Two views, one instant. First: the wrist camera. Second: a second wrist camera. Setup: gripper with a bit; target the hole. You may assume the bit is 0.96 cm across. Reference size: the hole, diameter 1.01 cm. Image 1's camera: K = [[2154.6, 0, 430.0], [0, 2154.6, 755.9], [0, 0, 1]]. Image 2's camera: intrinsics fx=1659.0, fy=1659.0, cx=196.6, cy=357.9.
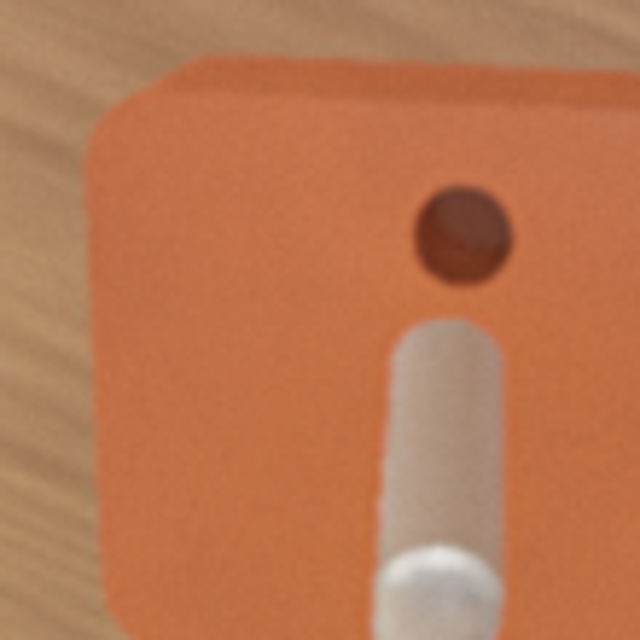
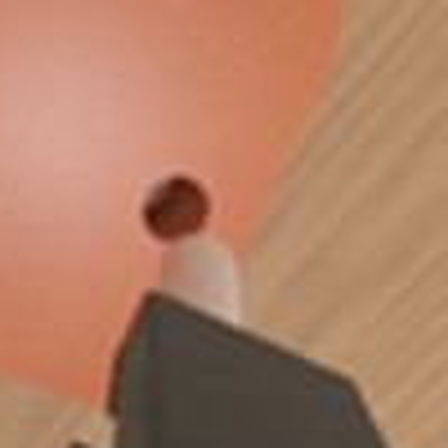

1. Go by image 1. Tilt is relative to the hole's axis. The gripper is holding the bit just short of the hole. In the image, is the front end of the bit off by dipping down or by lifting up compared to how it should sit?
up
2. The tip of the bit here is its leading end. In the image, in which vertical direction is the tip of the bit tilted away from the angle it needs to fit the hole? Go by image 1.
Up
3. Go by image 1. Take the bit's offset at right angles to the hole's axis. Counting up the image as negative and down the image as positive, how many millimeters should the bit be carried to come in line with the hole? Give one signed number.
-5 mm
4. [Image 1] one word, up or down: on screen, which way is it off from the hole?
down
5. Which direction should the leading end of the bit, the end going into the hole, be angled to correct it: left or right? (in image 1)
right
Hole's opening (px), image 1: (462, 237)
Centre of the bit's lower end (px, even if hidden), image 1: (448, 362)
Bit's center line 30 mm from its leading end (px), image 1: (439, 568)
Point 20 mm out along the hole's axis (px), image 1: (437, 282)
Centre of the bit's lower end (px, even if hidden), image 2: (196, 270)
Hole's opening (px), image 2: (176, 210)
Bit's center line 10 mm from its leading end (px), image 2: (196, 295)
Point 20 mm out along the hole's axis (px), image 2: (221, 251)
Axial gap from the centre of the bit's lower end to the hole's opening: 27 mm
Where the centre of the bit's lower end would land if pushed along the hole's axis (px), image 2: (137, 211)
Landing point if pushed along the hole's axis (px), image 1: (481, 291)
